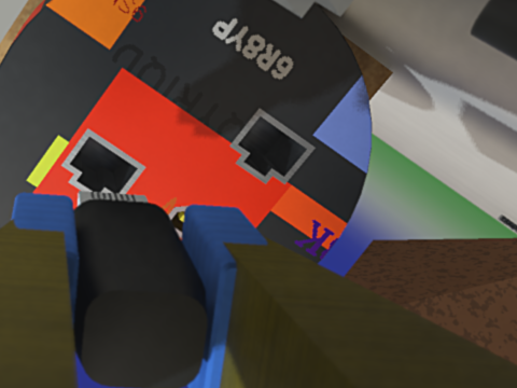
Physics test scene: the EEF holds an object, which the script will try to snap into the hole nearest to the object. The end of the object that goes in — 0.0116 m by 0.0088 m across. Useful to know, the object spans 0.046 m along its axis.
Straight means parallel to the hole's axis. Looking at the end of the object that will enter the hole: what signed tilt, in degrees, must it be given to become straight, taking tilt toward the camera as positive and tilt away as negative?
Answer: 3°

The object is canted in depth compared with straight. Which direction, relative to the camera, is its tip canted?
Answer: Away from the camera

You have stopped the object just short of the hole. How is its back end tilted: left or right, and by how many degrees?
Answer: Right, 2°

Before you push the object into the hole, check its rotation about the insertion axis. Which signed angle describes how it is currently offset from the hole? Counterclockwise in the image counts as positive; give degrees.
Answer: +30°
